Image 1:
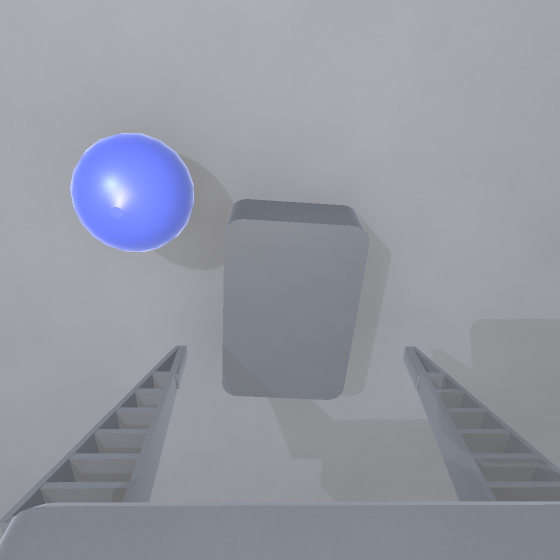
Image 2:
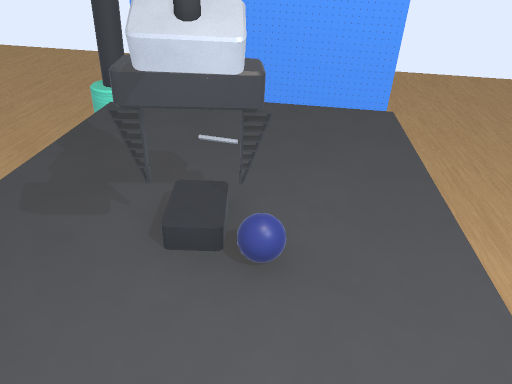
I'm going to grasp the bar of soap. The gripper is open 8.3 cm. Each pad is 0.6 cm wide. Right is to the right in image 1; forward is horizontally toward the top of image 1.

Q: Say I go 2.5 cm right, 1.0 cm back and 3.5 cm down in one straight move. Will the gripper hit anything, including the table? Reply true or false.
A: true
